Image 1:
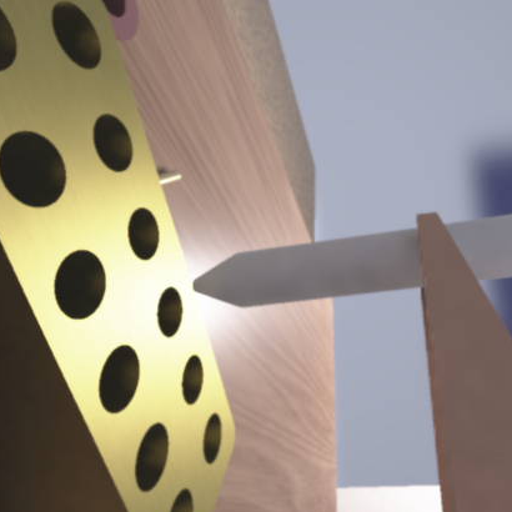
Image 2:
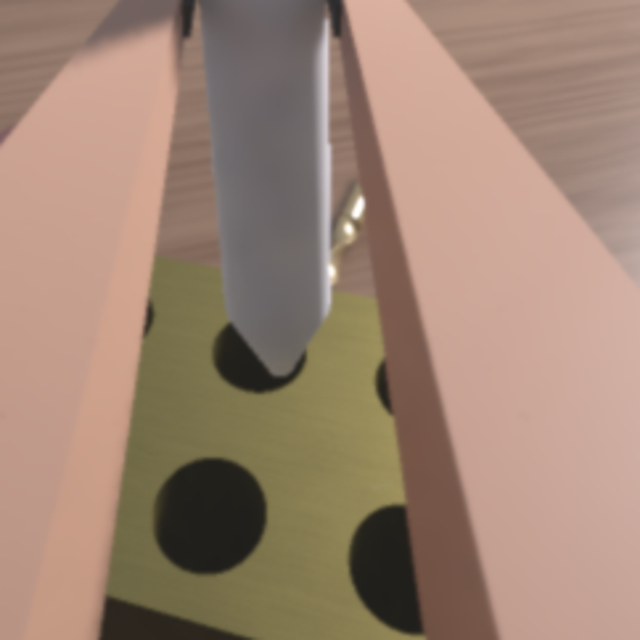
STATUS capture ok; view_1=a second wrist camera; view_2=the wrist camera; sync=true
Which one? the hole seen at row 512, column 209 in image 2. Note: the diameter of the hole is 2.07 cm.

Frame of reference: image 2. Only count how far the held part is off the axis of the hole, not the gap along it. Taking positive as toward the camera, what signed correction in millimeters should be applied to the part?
+7.4 mm
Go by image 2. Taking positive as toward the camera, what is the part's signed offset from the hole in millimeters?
-7.4 mm
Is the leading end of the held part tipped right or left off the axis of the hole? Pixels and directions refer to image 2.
Right
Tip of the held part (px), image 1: [195, 285]
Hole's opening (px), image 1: [82, 284]
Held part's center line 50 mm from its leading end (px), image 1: [348, 266]
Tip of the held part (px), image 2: [280, 364]
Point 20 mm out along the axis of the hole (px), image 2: [206, 438]
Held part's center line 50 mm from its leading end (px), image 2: [269, 125]
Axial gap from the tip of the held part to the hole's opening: 28.1 mm
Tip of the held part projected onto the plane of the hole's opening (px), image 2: [279, 469]
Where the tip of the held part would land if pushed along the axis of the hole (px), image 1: [115, 293]
